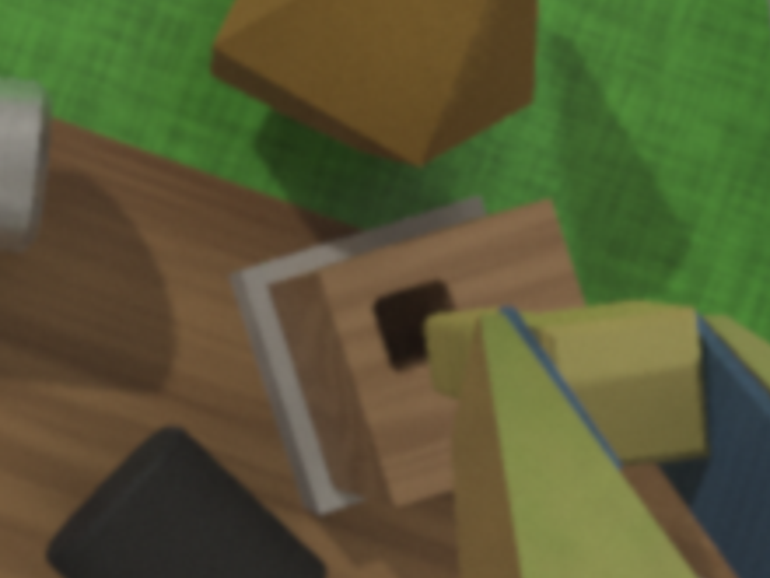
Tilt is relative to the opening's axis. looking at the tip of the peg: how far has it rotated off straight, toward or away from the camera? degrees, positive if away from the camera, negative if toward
+3°
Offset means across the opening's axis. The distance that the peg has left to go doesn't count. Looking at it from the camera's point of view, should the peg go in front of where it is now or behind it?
front
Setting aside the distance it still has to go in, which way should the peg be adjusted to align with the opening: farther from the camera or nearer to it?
Nearer
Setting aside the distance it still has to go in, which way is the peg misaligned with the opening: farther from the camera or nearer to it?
Farther
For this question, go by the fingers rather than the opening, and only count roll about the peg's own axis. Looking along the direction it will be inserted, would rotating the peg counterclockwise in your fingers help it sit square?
No
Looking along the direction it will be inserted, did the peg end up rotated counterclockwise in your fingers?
Yes
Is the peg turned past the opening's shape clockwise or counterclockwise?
clockwise
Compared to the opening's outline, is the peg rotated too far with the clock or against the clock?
with
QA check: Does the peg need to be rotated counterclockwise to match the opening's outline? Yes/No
Yes
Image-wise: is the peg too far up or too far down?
Too far down
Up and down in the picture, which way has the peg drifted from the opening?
Down
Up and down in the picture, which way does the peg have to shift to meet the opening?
Up
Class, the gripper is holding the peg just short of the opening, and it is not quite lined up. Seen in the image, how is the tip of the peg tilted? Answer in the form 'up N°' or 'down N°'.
up 5°
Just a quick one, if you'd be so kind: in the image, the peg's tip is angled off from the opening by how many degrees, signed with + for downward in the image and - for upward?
-5°
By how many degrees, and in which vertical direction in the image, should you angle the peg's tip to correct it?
5° down
